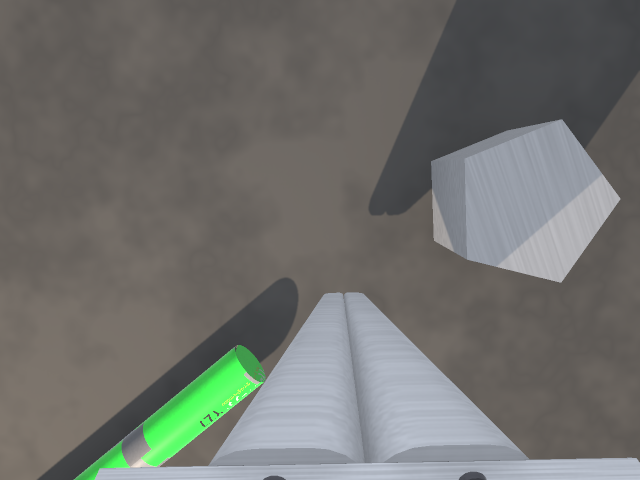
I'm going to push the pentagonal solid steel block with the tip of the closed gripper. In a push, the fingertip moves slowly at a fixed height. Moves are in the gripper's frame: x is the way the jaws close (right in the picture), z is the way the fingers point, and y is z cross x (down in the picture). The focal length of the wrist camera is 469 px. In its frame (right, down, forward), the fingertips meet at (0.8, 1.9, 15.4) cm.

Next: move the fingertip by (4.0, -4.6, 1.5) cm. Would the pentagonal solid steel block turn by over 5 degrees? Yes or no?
Yes
